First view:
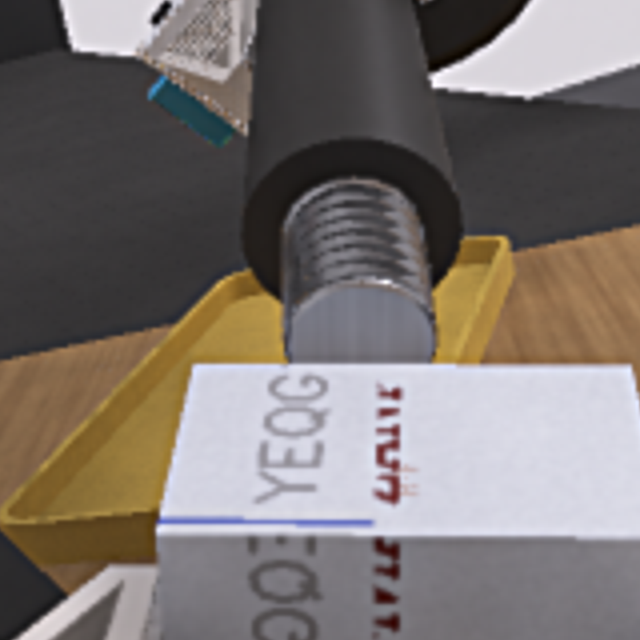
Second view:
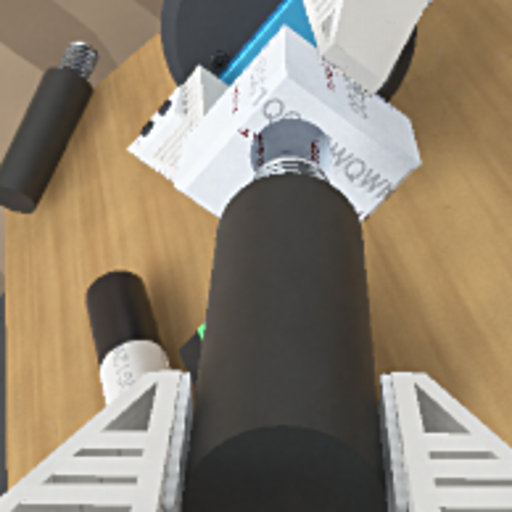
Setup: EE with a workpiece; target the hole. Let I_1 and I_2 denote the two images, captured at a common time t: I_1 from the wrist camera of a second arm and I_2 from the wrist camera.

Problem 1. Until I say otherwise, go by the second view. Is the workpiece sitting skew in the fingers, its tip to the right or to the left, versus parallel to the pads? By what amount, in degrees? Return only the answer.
0.7° right
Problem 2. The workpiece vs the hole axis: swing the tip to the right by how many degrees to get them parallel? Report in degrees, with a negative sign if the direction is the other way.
-0.7
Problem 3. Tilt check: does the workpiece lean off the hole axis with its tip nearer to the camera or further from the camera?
Further
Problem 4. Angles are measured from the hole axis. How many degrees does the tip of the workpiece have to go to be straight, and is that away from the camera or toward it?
6.7°, toward the camera
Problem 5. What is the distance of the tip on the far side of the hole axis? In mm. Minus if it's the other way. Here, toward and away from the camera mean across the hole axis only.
-2
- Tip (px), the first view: x=361, y=346
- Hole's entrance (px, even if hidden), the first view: x=372, y=484
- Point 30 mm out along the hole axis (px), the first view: x=379, y=298
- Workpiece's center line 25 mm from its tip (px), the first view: x=350, y=205
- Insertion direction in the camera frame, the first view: [-0.02, 0.36, -0.93]
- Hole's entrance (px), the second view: x=291, y=155
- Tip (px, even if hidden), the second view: x=290, y=193
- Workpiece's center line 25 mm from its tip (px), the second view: x=289, y=256
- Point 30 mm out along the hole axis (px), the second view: x=292, y=236
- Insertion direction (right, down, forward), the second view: [0.01, -0.34, 0.94]
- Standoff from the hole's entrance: 19 mm
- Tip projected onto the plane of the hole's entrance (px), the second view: x=290, y=145
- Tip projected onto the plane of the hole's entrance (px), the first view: x=354, y=469
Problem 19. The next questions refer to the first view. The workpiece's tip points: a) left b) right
b
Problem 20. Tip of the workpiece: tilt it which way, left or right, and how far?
4.9° to the left
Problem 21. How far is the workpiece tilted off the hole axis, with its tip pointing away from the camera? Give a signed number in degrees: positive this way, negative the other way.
4.6
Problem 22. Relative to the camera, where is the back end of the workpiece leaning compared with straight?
Toward the camera
